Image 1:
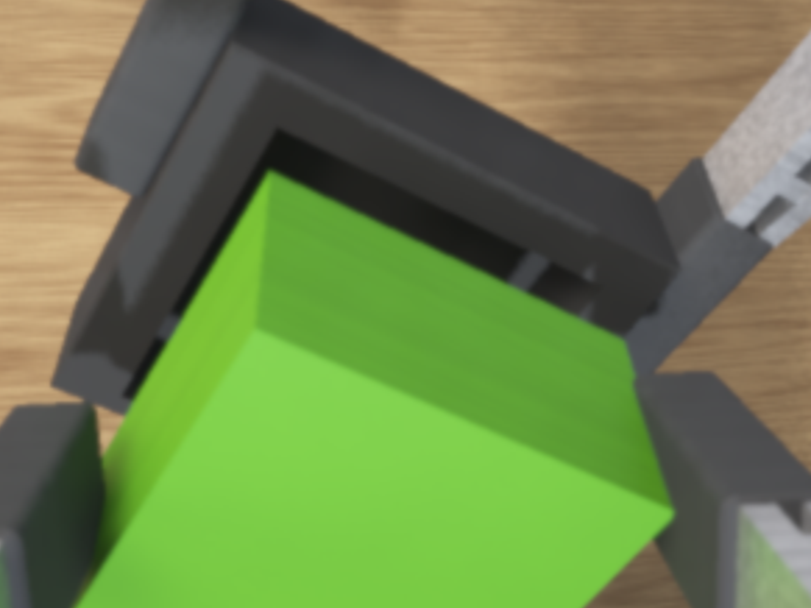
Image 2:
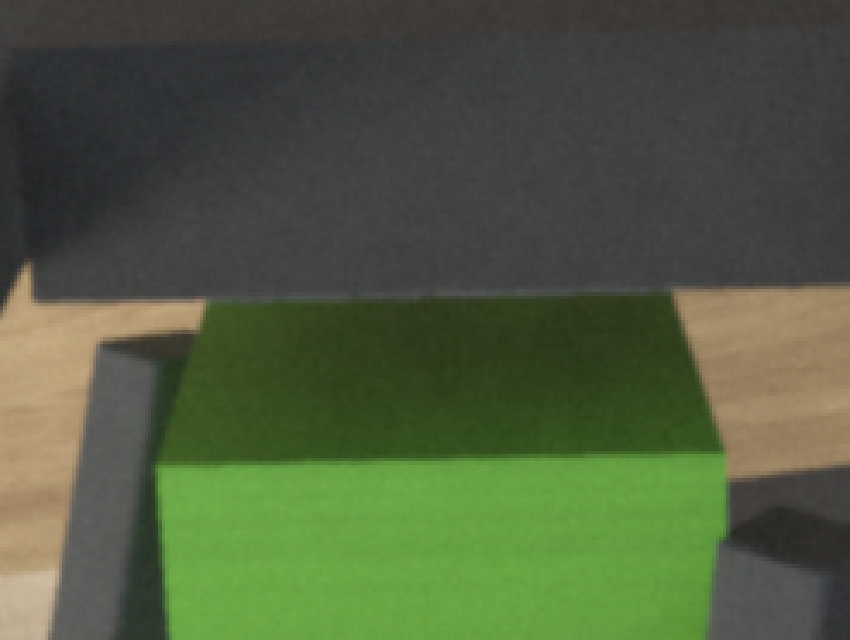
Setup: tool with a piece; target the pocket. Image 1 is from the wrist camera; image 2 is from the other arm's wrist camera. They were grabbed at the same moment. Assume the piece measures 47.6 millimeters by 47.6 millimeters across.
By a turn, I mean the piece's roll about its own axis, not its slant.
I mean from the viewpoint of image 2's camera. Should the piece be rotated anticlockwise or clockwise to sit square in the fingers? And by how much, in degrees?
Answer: clockwise, 32°
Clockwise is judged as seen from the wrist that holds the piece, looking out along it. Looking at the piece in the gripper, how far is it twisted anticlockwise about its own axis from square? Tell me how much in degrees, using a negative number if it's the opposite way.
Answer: -32
